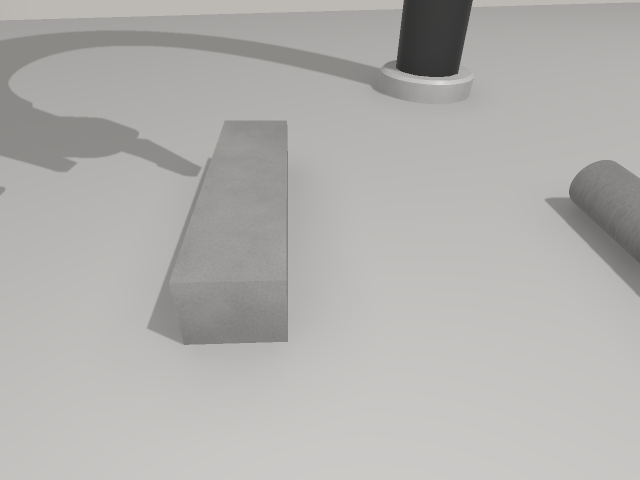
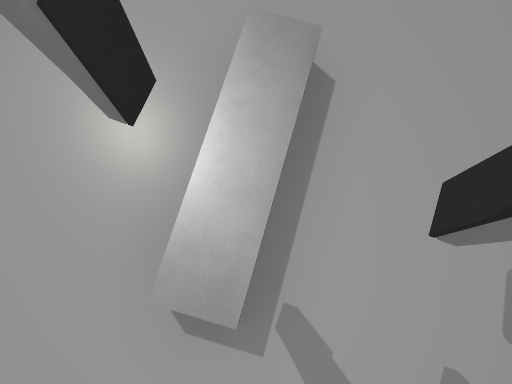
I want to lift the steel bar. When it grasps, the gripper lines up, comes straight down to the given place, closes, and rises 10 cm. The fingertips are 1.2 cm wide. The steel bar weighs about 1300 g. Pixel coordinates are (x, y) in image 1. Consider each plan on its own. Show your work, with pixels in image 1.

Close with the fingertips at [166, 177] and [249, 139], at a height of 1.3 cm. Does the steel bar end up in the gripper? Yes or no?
Way in: clear.
The fingers overlap it by 1.7 cm from their tips.
They meet a corner or a slope.
That's too steep for friction to hold.
Answer: No

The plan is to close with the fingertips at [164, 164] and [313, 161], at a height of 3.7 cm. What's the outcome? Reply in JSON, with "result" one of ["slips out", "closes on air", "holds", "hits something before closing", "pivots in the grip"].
Way in: clear.
Between the pads: nothing. They close 0.7 cm short of it.
Answer: {"result": "closes on air"}

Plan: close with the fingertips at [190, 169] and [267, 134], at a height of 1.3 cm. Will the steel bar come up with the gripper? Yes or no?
Way in: clear.
The fingers overlap it by 1.7 cm from their tips.
They meet a corner or a slope.
That's too steep for friction to hold.
Answer: No

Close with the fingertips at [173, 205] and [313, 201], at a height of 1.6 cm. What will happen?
Way in: clear.
The fingers overlap it by 1.4 cm from their tips.
Width at the pads: 3.8 cm
Once gripped, the pads press on it head-on.
Weight: about 1300 g
Center of mass: [248, 204], 0.1 cm horizontally from the middle of where it's gripped
The pads can hold that.
Answer: It's held firmly, and lifts cleanly.

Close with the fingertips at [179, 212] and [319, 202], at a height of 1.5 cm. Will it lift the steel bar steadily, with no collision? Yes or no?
Way in: clear.
The fingers overlap it by 1.5 cm from their tips.
Width at the pads: 3.8 cm
Once gripped, the pads press on it about 5° from head-on.
Weight: about 1300 g
Center of mass: [248, 204], 0.3 cm horizontally from the middle of where it's gripped
The pads can hold that.
Answer: Yes
